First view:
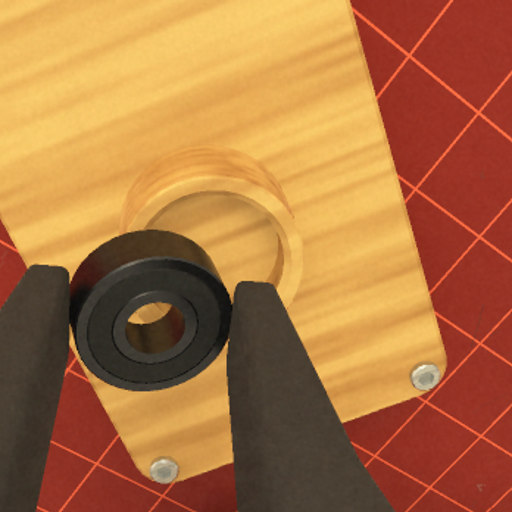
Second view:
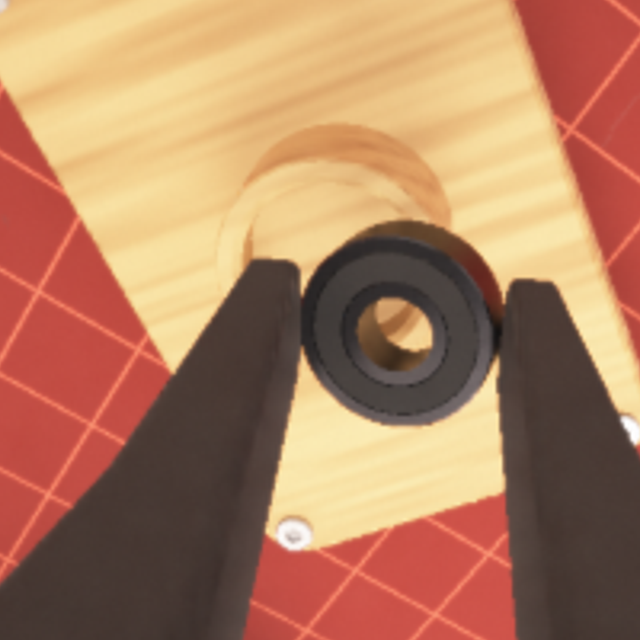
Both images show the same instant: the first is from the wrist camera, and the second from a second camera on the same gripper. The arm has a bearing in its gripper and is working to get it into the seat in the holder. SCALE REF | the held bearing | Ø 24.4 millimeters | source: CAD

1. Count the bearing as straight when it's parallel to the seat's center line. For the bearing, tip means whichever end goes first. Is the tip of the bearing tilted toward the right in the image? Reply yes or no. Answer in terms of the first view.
no
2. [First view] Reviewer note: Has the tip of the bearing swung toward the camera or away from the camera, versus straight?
The tip has swung 8° toward the camera.
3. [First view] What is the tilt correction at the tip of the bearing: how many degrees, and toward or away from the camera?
8° away from the camera
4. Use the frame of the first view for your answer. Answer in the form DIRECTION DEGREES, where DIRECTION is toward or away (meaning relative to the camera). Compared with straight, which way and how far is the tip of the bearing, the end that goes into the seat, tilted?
toward 8
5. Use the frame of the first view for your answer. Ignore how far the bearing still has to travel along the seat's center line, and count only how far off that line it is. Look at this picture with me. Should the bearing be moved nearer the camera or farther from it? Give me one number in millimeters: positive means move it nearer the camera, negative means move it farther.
-1.4 mm
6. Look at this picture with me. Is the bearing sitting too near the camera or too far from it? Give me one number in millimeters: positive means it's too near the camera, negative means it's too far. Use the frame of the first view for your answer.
+1.4 mm
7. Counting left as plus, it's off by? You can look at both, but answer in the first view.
11.6 mm
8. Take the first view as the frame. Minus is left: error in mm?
-11.6 mm
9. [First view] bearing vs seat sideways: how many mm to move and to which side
11.6 mm, right
